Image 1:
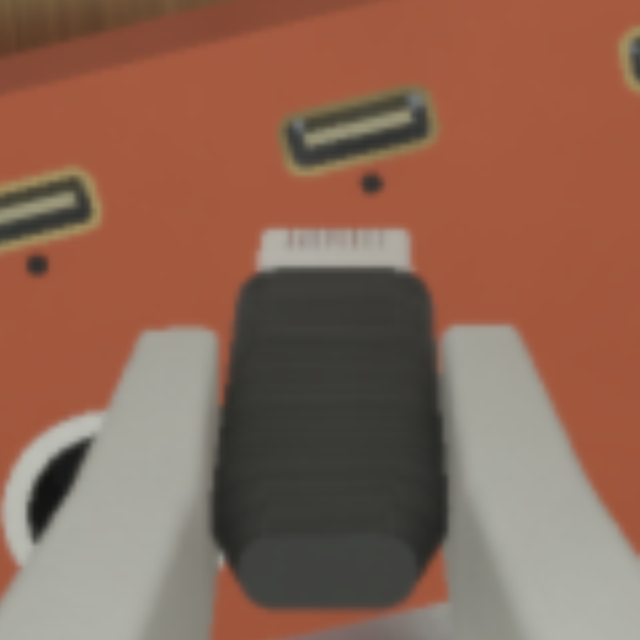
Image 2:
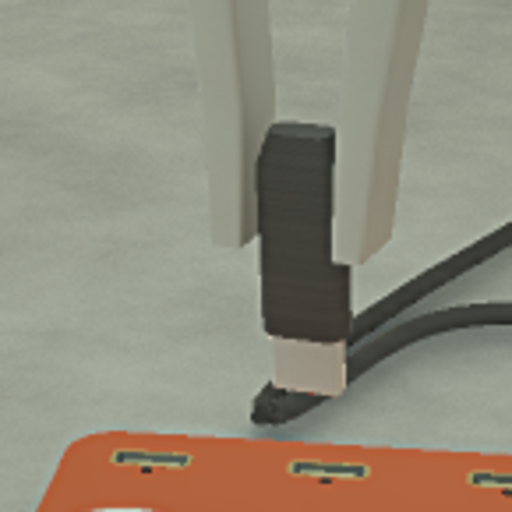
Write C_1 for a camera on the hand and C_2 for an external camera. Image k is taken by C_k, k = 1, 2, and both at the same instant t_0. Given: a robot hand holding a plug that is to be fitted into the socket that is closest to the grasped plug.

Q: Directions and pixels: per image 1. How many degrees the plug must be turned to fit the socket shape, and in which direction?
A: 14° counterclockwise
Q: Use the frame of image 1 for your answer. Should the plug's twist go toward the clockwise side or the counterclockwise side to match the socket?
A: counterclockwise
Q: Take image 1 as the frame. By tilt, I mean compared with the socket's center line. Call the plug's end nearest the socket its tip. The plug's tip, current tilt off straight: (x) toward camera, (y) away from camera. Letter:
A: x
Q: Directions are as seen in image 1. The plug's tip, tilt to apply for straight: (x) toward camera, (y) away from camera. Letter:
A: y
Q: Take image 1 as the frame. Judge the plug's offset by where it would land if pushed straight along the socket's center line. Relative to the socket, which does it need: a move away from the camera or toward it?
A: toward
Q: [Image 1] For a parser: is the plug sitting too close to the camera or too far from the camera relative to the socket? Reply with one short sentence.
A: It is too far from the camera.
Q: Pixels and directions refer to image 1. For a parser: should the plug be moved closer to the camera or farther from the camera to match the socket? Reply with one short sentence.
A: It should be moved closer to the camera.
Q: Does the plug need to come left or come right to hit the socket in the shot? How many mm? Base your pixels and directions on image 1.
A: Right, 2.3 mm
